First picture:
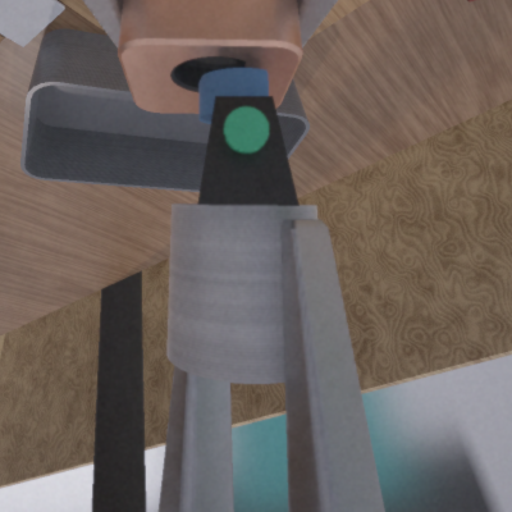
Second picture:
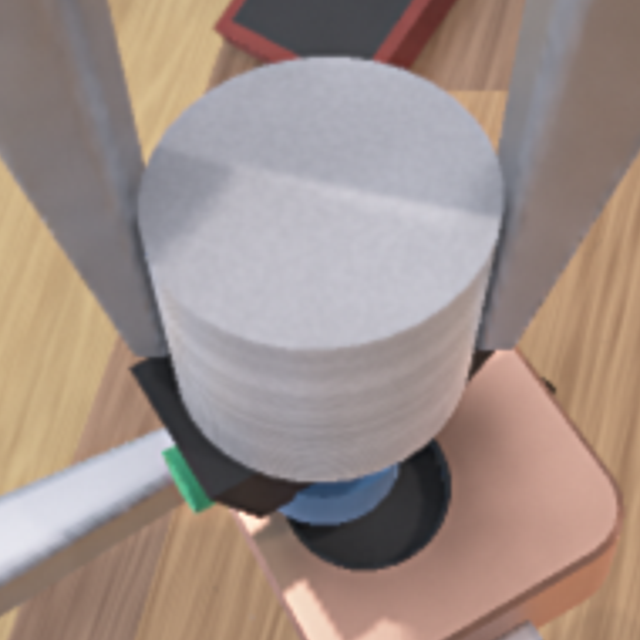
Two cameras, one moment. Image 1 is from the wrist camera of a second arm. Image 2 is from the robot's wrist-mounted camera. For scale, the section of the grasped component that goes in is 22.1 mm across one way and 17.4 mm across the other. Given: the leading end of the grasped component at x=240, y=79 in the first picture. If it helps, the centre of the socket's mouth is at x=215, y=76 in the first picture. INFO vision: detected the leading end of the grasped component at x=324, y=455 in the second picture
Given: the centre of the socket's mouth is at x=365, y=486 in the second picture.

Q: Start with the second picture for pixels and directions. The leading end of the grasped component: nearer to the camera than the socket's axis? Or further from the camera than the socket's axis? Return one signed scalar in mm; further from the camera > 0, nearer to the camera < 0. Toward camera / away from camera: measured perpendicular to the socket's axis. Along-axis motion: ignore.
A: +6.3

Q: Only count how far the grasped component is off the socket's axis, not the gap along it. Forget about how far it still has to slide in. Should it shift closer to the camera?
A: Yes

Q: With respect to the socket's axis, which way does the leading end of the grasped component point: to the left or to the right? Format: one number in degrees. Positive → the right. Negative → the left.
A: -9

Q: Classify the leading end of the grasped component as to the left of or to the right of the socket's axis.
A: Left

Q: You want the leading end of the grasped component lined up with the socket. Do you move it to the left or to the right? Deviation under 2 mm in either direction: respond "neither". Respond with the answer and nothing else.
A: Right

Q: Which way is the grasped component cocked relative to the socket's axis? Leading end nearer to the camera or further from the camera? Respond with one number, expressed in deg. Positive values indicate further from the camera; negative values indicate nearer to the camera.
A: -2
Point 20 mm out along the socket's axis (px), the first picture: x=215, y=148
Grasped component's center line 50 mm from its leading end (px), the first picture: x=244, y=289
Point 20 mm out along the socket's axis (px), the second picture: x=347, y=439
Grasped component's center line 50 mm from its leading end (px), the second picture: x=320, y=262
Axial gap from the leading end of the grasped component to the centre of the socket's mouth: 1.8 mm
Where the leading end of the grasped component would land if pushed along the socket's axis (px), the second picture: x=326, y=459
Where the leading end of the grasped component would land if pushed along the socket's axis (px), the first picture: x=240, y=72

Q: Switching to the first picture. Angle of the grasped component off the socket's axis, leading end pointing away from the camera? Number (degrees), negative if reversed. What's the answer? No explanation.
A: -9

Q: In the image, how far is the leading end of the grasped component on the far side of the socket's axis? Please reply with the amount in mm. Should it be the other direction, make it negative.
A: -2.3

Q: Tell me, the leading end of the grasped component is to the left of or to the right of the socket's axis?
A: Right
